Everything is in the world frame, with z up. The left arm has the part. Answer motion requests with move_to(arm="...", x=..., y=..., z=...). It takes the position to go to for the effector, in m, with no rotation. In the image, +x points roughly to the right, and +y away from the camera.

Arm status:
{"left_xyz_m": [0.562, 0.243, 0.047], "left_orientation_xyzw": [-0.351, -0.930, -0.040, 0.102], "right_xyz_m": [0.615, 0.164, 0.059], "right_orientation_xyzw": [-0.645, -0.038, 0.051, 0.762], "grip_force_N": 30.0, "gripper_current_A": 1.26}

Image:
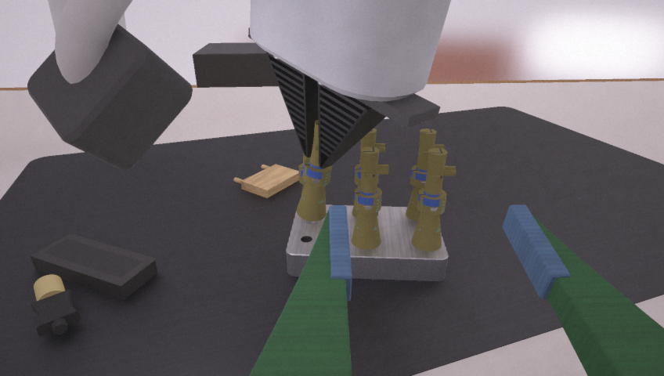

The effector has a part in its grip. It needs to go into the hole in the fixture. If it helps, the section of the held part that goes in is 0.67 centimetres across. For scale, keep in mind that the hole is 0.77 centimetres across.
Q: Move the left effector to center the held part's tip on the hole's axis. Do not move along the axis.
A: move_to(arm="left", x=0.560, y=0.238, z=0.047)

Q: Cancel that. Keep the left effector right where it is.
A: move_to(arm="left", x=0.562, y=0.243, z=0.047)

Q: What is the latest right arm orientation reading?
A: [-0.645, -0.038, 0.051, 0.762]
